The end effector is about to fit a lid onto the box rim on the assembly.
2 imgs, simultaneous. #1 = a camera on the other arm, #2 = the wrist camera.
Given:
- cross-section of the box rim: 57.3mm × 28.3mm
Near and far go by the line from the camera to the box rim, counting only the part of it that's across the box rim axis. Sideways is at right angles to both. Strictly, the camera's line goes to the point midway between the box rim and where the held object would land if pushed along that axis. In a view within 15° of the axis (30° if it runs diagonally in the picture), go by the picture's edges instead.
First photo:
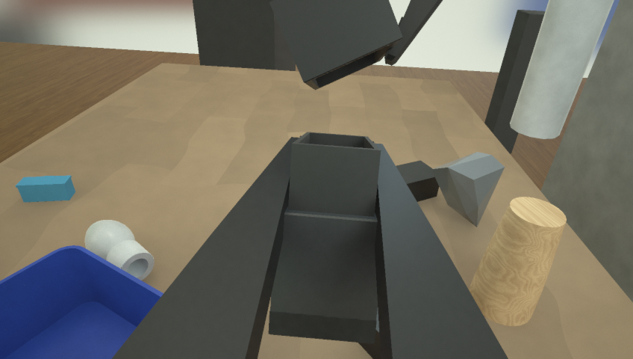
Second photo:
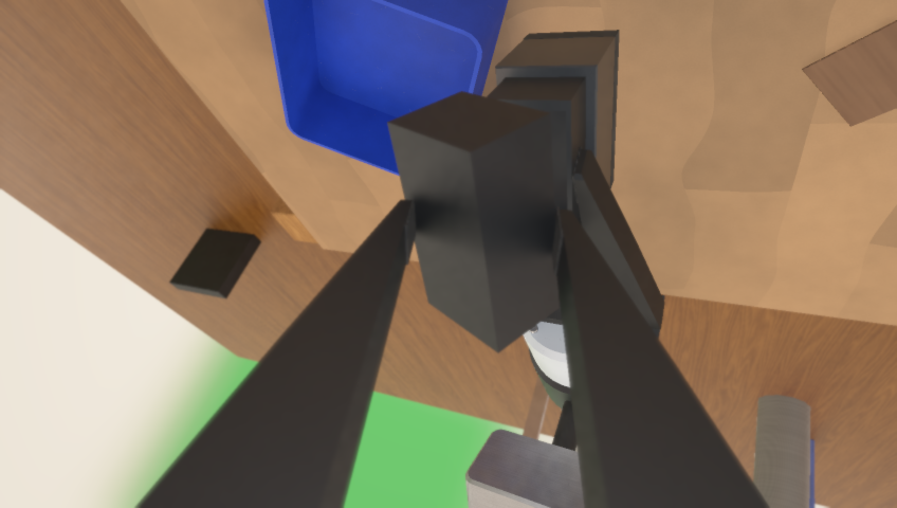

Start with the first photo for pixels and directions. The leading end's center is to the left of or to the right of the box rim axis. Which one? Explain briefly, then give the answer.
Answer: Leading end at (349, 69), box rim at (336, 139)
Gap along the axis ≈ 27.0 mm
Pushed straight on, it lands at (343, 138)
Its miss has a component of 6.8 px to the right
Scale that way ≈ 2.5 px/mm
Offset = 6.8 / 2.5 = 2.7 mm
Answer: right

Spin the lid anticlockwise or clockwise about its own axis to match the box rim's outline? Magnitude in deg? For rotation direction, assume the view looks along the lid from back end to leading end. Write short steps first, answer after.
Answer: Across its leading end, its midline runs from (310, 87) to (389, 52)
Matched to the box rim, that would run from (310, 87) to (389, 51)
So it's rolled about 0°
Answer: 0°

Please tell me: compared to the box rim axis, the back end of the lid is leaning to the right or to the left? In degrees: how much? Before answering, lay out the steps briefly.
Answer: Leading end at (349, 69)
20 mm back along its center line: (329, 20)
If it were straight, that would be at (353, 16)
The difference has a component of 24.0 px to the left
At about 2.59 px/mm, that's 24.0 / 2.59 = 9.3 mm
Its back end leans asin(9.3 / 20) = 28° that way, so its leading end points to the right
Answer: left, 28°

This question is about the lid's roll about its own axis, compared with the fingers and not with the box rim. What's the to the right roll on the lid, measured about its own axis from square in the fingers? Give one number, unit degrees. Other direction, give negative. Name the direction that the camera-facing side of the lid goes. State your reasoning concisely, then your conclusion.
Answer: Across its leading end, its midline runs from (310, 87) to (389, 52)
Square in the fingers, that would run from (312, 87) to (389, 51)
So it's rolled about 14° to the right
Answer: 14

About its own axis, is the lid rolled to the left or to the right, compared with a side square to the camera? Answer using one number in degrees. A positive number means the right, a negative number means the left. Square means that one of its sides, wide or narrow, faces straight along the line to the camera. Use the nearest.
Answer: 4

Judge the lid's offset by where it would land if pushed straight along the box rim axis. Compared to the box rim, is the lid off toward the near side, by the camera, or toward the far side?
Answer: Toward the far side, 7.1 mm.

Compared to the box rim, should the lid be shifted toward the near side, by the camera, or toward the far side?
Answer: Toward the near side, 7.1 mm.
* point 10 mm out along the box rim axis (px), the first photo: (338, 113)
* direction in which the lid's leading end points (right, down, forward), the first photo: [0.40, 0.90, 0.17]
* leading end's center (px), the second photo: (513, 203)
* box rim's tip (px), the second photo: (531, 181)
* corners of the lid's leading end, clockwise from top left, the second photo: (462, 90), (551, 112), (559, 307), (486, 265)
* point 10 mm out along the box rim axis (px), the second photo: (522, 195)
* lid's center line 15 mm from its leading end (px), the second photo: (475, 225)
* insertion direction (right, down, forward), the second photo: [0.38, -0.57, 0.73]
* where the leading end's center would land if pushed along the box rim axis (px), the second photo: (537, 162)
